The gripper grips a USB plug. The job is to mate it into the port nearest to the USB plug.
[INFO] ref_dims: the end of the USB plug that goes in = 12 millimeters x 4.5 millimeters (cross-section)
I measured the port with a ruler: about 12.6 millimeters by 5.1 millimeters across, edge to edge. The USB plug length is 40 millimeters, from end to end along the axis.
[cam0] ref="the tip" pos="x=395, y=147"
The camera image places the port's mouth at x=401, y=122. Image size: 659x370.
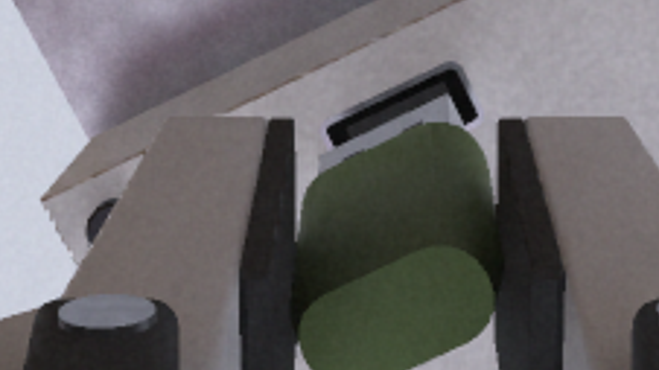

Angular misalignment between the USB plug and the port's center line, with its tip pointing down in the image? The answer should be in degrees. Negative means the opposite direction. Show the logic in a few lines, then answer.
Tip at x=395, y=147
30 mm back along its center line: x=395, y=268
If it were straight, that would be at x=368, y=255
The difference has a component of 12.5 px down in the image
At about 13.93 px/mm, that's 12.5 / 13.93 = 0.9 mm
Its tail end leans asin(0.9 / 30) = 2° that way, so its tip points up in the image
Final answer: -2
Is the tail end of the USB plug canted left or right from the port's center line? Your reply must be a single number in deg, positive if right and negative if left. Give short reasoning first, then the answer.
Tip at x=395, y=147
30 mm back along its center line: x=395, y=268
If it were straight, that would be at x=368, y=255
The difference has a component of 27.6 px right
At about 14.58 px/mm, that's 27.6 / 14.58 = 1.9 mm
Its tail end leans asin(1.9 / 30) = 4° that way, so its tip points left
Final answer: +4
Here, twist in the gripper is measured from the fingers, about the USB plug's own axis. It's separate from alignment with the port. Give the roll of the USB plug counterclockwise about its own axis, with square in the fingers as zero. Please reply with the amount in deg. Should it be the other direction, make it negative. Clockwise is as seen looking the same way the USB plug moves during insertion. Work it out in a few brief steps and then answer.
Across its tip, its midline runs from x=330, y=178 to x=460, y=116
Square in the fingers, that would run from x=322, y=147 to x=467, y=147
So it's rolled about 27° counterclockwise
Final answer: +27
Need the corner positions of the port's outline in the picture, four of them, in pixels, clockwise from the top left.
x=324, y=127, x=454, y=65, x=480, y=117, x=350, y=178
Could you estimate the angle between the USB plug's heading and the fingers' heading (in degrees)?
0
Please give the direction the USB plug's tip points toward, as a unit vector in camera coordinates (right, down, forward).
[0.01, -0.29, 0.96]
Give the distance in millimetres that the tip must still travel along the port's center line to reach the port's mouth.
Can't tell exactly from nearly end-on: probably 3 to 22 mm. A side view would help.
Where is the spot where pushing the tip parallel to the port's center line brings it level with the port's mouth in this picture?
x=401, y=123
